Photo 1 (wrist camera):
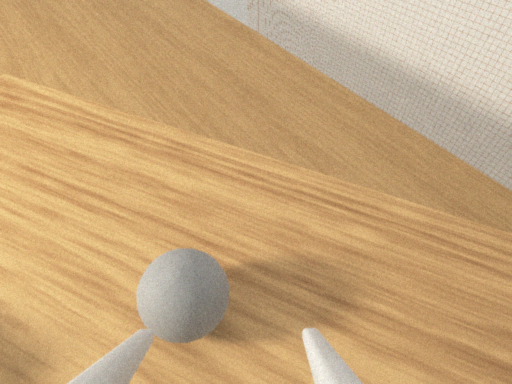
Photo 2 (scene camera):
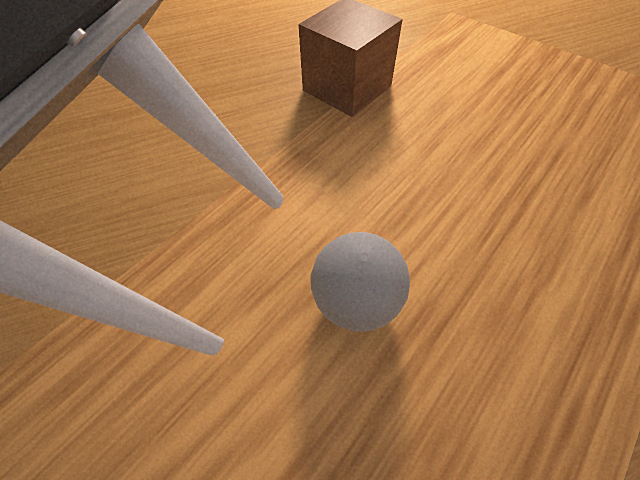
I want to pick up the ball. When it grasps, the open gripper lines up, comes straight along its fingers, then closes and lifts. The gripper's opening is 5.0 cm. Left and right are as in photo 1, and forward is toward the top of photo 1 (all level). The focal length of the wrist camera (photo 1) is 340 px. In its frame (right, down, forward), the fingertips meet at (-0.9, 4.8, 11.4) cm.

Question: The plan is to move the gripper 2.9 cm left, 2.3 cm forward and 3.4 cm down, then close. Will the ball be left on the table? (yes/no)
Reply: yes

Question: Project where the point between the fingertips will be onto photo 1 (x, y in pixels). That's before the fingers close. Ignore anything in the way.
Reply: (171, 306)

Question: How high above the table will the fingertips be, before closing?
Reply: 3.6 cm

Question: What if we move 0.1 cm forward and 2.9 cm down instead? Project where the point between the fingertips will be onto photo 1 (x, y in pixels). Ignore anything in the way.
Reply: (233, 355)

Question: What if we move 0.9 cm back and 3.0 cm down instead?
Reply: (232, 382)

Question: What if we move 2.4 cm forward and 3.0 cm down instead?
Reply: (235, 300)

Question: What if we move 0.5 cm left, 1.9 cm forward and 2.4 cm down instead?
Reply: (223, 305)

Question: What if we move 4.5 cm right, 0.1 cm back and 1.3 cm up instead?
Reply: (371, 325)

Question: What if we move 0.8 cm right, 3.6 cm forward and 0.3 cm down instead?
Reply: (252, 245)
